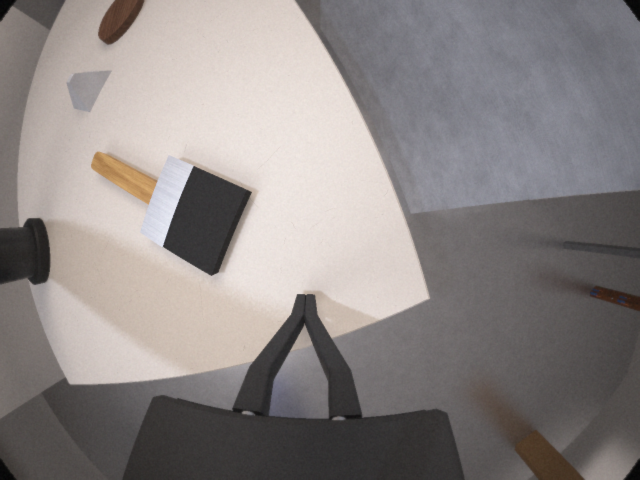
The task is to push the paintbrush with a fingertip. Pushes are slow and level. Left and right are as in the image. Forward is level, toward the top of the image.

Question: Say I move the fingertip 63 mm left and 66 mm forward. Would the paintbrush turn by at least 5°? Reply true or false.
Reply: true

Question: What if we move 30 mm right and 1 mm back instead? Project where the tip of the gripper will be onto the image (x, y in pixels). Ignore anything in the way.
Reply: (350, 302)
